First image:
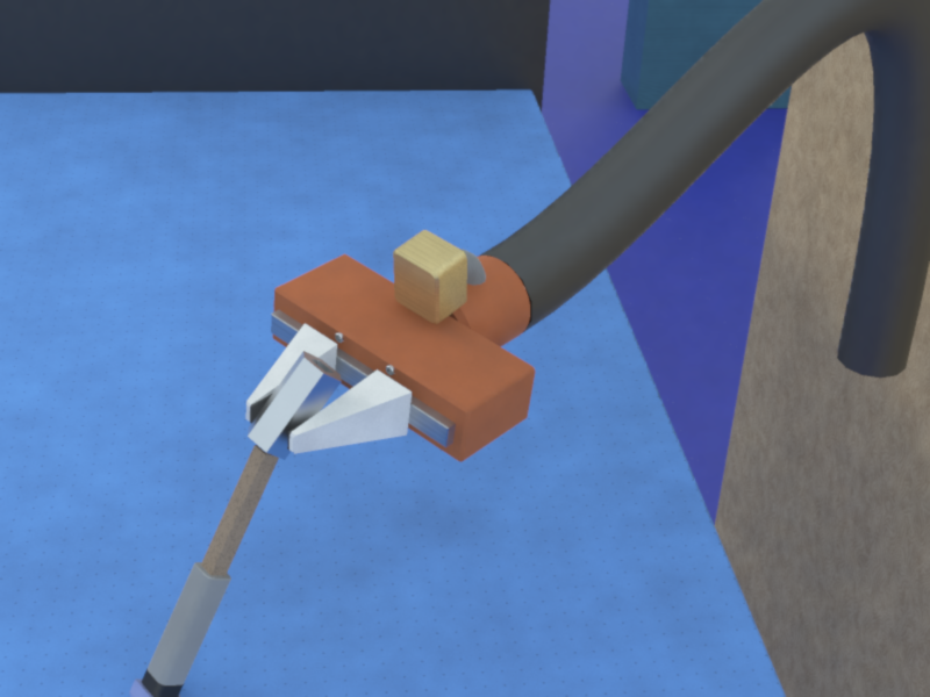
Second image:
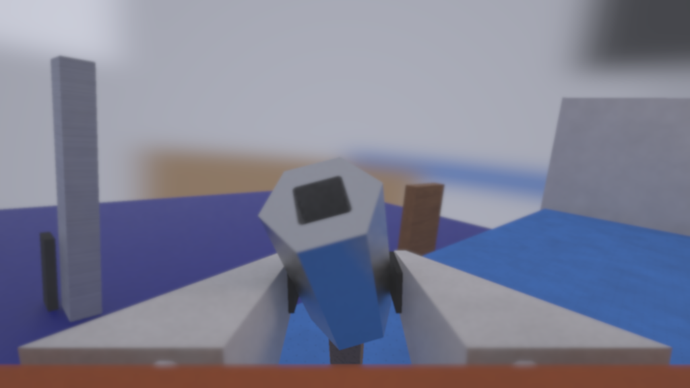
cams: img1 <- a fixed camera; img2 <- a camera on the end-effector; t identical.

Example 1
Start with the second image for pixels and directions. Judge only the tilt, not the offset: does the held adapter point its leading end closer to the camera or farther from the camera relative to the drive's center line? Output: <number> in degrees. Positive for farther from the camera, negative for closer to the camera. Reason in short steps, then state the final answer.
If it were straight, the held adapter would be seen about 33° from end-on
It's seen about 26° from end-on
Its back end leans 33 - 26 = 7° closer to the camera, so its leading end points farther from the camera
Answer: 7

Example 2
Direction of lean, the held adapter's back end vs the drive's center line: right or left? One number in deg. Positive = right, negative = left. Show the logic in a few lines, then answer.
Leading end at (352, 307)
30 mm back along its center line: (334, 246)
If it were straight, that would be at (354, 231)
The difference has a component of 18.9 px left
At about 4.53 px/mm, that's 18.9 / 4.53 = 4.2 mm
Its back end leans asin(4.2 / 30) = 8° that way, so its leading end points right
Answer: -8

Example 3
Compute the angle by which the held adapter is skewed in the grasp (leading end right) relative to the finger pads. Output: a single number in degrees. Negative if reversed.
8

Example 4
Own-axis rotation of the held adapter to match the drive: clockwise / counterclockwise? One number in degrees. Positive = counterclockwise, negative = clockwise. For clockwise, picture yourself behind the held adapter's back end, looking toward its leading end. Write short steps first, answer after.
Across its leading end, its midline runs from (313, 318) to (390, 297)
Matched to the drive, that would run from (314, 303) to (392, 312)
So it's rolled about 23° counterclockwise
Answer: -23

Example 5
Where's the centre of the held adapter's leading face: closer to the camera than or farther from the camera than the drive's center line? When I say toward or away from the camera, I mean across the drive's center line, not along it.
Farther
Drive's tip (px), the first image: (267, 450)
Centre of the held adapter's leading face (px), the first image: (266, 444)
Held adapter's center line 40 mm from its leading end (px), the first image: (315, 375)
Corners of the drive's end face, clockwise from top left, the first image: (253, 444), (269, 446), (280, 456), (265, 454)
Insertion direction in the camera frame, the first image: [-0.42, 0.89, 0.19]
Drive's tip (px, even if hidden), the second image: (347, 316)
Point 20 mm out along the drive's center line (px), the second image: (348, 271)
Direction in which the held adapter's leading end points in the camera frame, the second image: [0.14, 0.68, 0.72]
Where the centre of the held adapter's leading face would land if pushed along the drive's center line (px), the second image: (352, 313)
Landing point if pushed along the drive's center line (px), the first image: (263, 449)

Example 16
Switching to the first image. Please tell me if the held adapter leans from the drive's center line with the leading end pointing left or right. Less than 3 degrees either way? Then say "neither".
Left

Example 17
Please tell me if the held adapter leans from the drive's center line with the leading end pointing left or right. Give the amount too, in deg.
Left, 11 degrees
